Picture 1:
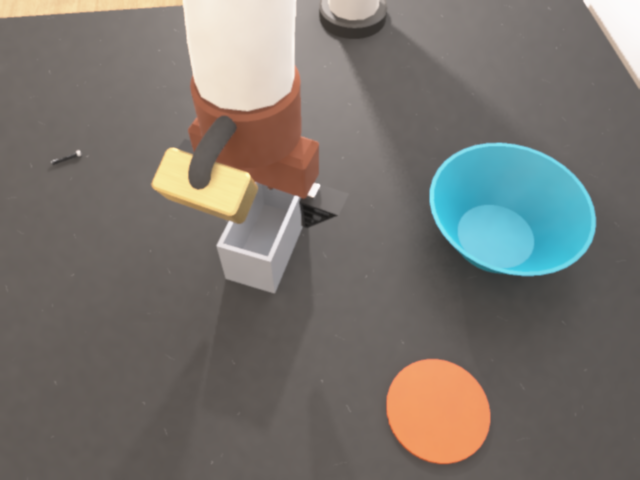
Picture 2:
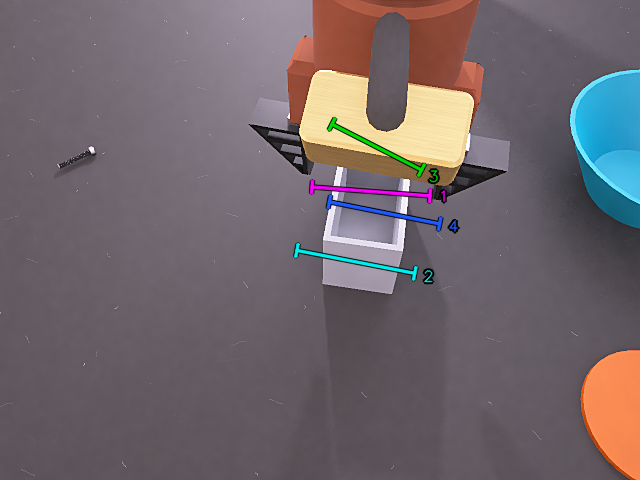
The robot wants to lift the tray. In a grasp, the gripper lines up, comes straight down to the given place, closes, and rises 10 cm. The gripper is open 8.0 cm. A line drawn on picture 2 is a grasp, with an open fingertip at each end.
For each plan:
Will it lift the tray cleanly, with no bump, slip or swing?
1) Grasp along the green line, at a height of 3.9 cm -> No.
